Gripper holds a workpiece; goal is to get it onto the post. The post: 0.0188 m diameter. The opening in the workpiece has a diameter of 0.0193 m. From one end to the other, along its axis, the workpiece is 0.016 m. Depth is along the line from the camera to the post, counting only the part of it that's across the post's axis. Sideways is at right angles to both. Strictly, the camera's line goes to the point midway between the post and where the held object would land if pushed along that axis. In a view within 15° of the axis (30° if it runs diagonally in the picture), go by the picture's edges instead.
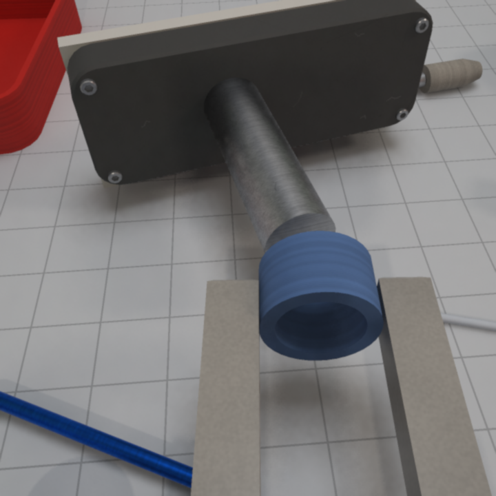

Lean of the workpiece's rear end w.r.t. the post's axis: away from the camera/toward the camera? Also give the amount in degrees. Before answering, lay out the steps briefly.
Leading end at (314, 268)
10 mm back along its center line: (318, 304)
If it were straight, that would be at (332, 302)
The difference has a component of 2.8 px toward the camera
At about 2.35 px/mm, that's 2.8 / 2.35 = 1.2 mm
Its rear end leans asin(1.2 / 10) = 7° that way, so its leading end points away from the camera
So: 7° toward
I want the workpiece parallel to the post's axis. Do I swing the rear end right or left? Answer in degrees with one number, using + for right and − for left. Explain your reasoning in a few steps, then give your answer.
Leading end at (314, 268)
10 mm back along its center line: (318, 304)
If it were straight, that would be at (332, 302)
The difference has a component of 12.8 px left
At about 4.62 px/mm, that's 12.8 / 4.62 = 2.8 mm
Its rear end leans asin(2.8 / 10) = 16° that way, so its leading end points right
So: 16
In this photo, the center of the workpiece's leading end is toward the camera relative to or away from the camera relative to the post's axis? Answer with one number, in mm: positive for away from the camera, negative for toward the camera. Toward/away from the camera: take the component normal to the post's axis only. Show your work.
Leading end at (314, 268), post at (300, 241)
Gap along the axis ≈ 11.8 mm
Pushed straight on, it lands at (296, 232)
Its miss has a component of 9.2 px toward the camera
Scale that way ≈ 2.5 px/mm
Offset = 9.2 / 2.5 = 3.7 mm
So: -3.7
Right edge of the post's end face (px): (334, 224)
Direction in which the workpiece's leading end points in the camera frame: [0.00, -0.74, 0.67]
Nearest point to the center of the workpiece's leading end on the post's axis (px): (318, 276)
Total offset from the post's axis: 3.7 mm
